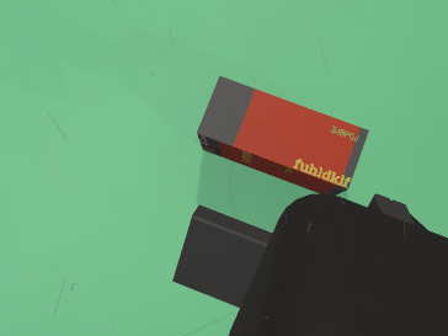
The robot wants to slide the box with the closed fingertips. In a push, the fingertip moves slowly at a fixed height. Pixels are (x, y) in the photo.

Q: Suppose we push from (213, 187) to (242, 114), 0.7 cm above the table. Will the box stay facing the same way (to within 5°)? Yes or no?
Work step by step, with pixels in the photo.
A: In the photo, it goes mostly up.
The center of mass is at (279, 141). Projected to the push's height, it's at (277, 145).
The push's line passes left of the center of mass.
Pushing up, left of the center of mass, turns it clockwise.
Answer: No
